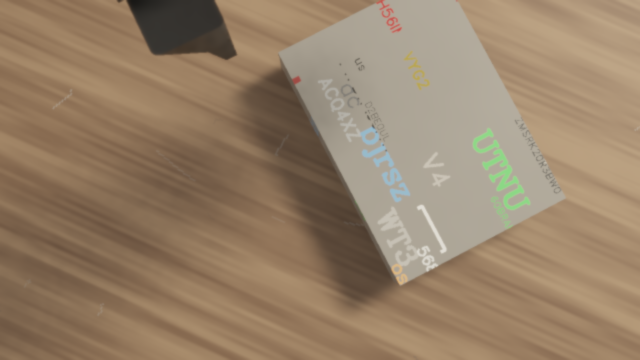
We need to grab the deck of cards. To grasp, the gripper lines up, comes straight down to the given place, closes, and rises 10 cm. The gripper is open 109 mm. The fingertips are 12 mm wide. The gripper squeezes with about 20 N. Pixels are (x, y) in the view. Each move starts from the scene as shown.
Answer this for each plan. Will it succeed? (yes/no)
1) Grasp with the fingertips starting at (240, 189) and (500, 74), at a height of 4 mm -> yes
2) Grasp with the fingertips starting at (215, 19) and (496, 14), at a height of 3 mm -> no
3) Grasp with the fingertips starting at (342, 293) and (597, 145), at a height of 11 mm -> yes
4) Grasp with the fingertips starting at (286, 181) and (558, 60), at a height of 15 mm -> yes
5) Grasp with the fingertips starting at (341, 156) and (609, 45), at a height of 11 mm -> no
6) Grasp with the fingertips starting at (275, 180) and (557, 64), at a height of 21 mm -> no
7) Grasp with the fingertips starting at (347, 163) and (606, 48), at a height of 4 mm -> no
